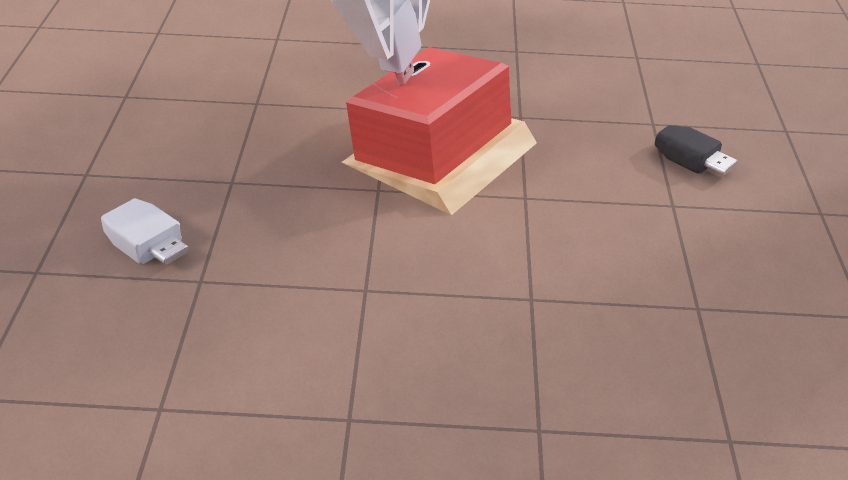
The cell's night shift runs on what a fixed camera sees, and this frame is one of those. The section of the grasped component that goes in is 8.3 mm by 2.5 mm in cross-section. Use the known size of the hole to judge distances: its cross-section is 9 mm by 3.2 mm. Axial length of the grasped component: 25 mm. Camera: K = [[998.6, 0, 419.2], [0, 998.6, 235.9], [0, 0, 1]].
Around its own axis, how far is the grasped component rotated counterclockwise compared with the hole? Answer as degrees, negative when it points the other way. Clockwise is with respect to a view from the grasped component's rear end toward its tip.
10
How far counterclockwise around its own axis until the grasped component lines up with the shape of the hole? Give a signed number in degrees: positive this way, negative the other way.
-10
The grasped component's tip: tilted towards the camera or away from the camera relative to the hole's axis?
Away
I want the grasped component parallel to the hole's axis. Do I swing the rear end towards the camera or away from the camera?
Away
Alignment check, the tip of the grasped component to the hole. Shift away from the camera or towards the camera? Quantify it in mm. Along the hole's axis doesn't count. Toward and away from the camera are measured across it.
7.8 mm away
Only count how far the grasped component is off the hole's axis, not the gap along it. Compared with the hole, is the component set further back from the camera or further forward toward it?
Further forward
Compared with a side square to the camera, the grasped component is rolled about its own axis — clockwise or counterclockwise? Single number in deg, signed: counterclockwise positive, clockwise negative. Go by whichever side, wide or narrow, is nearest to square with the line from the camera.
-33
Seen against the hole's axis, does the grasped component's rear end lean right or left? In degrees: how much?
5° left
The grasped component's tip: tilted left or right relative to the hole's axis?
Right
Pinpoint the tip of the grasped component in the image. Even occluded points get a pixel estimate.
(406, 77)
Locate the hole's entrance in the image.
(415, 68)
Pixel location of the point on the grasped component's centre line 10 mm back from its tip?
(400, 50)
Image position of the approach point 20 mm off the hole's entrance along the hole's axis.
(409, 5)
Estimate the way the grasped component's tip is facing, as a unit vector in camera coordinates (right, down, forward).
[0.16, 0.69, 0.70]
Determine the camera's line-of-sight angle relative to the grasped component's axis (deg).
55
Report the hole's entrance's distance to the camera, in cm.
30.8 cm
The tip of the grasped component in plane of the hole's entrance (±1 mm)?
Yes
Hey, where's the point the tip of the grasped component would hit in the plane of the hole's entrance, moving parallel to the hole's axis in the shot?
(406, 80)
